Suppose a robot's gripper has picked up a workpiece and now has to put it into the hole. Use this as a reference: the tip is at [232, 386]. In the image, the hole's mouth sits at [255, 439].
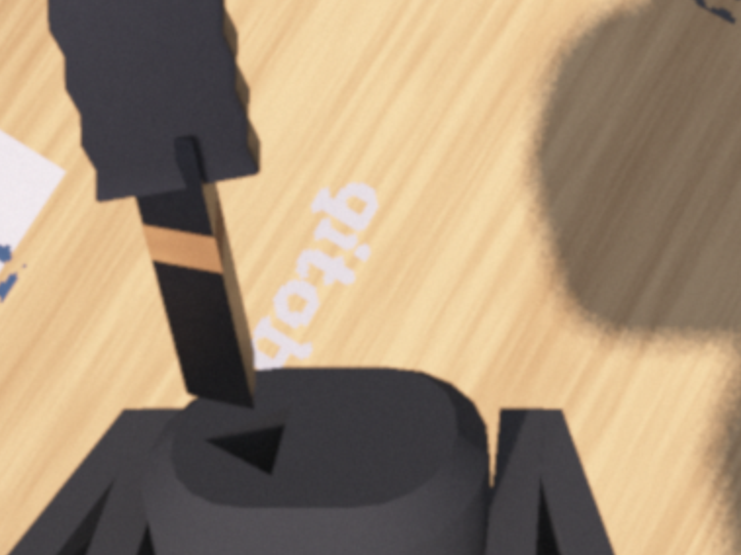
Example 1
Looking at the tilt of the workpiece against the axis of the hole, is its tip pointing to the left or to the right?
Right
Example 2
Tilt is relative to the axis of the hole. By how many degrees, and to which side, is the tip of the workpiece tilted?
3.0° to the right
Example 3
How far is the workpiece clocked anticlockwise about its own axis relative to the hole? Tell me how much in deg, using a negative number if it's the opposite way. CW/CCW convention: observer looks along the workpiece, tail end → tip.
12.6
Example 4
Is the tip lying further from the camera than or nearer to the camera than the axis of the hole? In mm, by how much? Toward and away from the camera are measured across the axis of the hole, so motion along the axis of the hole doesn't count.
Nearer, 1.5 mm
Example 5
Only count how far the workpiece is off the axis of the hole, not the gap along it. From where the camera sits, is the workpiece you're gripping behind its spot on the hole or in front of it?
In front
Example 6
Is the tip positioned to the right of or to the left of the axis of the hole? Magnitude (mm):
Left, 0.8 mm
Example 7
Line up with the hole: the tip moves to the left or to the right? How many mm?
Right, 0.8 mm
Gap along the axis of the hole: 5.8 mm
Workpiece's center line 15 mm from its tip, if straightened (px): [195, 163]
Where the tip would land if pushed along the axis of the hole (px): [245, 463]
